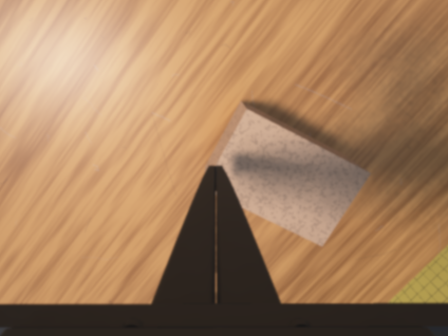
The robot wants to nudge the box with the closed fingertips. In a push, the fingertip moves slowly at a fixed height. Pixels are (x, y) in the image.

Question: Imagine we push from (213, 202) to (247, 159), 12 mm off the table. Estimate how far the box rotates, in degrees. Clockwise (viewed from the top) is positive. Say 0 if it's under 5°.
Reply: 23
